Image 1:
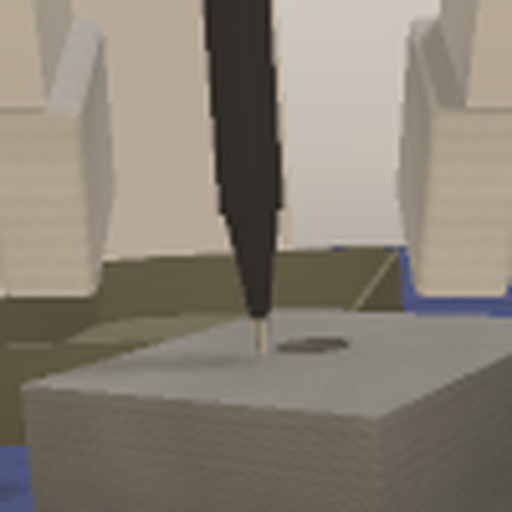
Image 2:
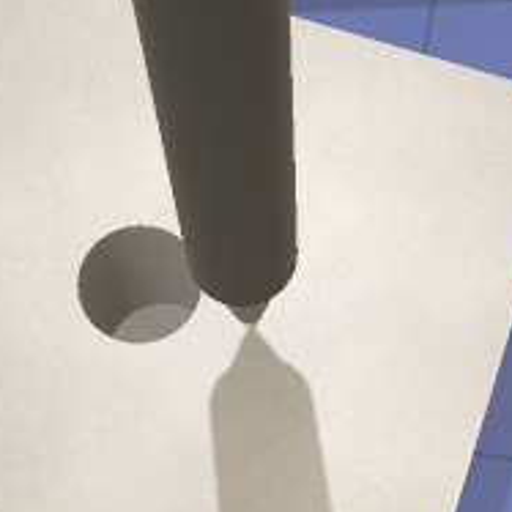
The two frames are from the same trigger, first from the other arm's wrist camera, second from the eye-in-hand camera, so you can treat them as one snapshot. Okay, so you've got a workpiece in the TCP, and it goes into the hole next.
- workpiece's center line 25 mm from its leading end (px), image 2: [243, 265]
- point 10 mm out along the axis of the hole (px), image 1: [309, 299]
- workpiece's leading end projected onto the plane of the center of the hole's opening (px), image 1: [262, 360]
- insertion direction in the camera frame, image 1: [0.07, 0.99, 0.15]
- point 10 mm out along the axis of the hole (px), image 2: [132, 260]
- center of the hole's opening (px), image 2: [139, 283]
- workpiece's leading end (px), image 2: [250, 325]

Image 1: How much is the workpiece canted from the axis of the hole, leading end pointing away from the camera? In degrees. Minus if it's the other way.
0
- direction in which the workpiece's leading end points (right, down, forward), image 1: [0.07, 0.99, 0.16]
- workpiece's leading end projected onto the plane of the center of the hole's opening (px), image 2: [251, 328]
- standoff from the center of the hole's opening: 1 mm

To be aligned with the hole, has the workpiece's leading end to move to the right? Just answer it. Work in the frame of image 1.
yes
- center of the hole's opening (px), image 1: [312, 345]
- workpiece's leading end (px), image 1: [262, 354]

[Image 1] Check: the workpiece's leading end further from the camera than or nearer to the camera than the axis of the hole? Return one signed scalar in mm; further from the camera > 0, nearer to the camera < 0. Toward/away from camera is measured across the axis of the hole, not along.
-13

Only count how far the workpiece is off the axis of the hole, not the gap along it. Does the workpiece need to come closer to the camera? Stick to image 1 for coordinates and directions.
No.

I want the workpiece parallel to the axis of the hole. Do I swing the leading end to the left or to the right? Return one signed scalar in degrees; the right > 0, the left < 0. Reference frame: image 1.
0
